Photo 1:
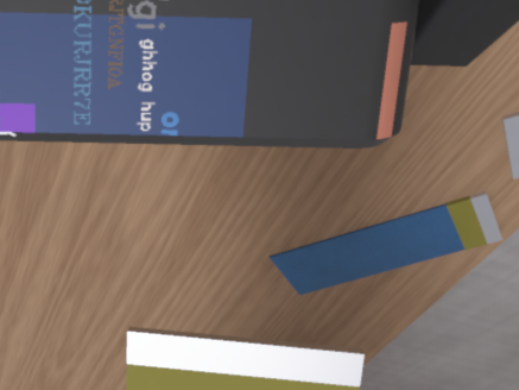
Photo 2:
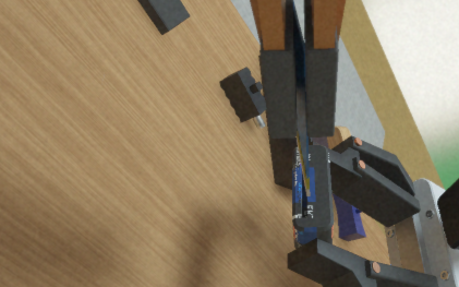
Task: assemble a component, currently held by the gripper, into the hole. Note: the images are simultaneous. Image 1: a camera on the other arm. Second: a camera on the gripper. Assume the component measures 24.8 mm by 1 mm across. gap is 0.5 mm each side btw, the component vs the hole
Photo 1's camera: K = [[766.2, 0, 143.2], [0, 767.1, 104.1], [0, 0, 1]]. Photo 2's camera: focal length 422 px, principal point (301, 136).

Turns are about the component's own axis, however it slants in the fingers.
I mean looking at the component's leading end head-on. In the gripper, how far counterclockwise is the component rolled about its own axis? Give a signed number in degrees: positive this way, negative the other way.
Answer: -8
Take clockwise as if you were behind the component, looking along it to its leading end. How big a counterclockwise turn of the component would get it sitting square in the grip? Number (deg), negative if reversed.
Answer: -8
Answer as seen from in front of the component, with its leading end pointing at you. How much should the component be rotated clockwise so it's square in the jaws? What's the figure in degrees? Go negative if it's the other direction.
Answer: -8
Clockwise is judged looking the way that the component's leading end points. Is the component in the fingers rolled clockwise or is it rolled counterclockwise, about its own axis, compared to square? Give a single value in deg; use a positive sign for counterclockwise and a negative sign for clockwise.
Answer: 8
